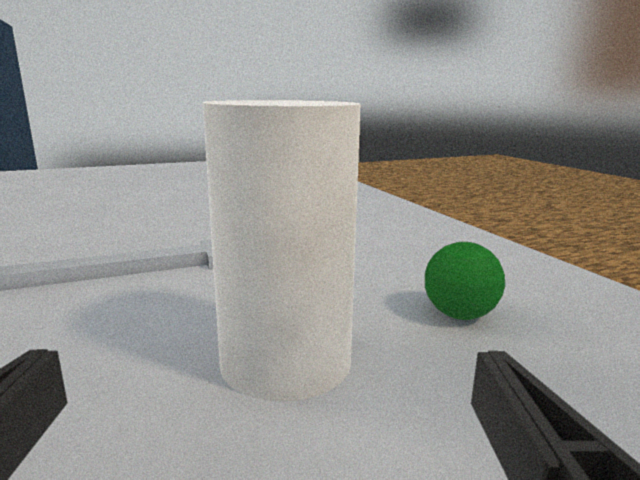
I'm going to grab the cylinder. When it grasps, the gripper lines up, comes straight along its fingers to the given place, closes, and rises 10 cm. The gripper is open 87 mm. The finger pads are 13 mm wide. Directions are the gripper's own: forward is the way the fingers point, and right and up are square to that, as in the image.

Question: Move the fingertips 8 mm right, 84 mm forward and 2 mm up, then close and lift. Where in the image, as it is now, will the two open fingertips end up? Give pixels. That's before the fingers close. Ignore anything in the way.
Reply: (196, 241) and (423, 243)

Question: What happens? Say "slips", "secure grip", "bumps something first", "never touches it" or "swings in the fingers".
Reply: secure grip

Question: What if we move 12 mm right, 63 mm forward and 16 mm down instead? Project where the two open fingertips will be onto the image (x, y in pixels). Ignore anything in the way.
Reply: (196, 309) and (443, 310)
